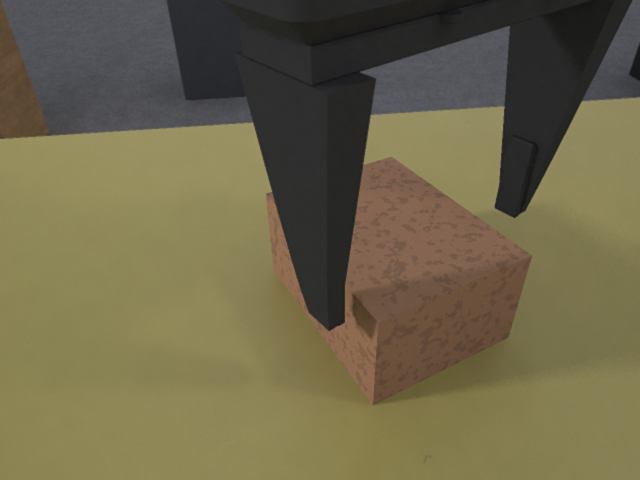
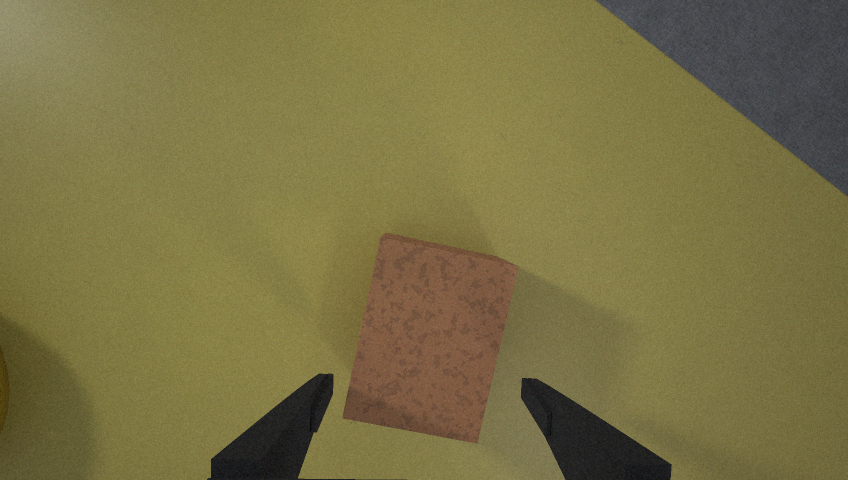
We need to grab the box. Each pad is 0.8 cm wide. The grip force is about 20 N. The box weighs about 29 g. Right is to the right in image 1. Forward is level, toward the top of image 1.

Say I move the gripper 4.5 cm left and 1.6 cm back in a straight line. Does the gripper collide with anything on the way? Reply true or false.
true
